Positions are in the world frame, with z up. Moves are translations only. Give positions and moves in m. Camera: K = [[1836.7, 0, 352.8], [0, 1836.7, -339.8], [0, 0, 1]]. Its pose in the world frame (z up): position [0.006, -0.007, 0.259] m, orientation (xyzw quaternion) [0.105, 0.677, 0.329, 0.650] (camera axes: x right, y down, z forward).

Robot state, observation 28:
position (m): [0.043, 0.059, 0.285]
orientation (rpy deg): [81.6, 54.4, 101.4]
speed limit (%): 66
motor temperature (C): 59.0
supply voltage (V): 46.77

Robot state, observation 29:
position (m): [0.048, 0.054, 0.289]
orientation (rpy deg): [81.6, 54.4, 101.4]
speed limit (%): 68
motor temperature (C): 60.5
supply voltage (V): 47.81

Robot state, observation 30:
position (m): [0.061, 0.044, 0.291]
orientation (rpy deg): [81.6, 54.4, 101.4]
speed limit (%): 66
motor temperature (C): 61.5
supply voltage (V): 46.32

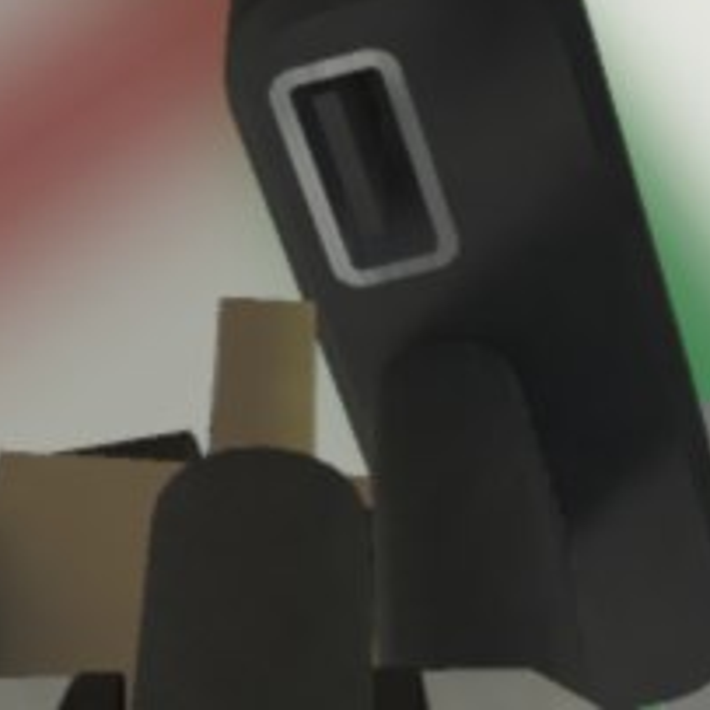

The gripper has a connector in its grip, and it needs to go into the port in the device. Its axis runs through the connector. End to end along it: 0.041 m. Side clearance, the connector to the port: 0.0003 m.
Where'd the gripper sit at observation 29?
[0.048, 0.054, 0.289]
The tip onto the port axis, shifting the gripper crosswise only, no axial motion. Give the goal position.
[0.060, 0.045, 0.285]
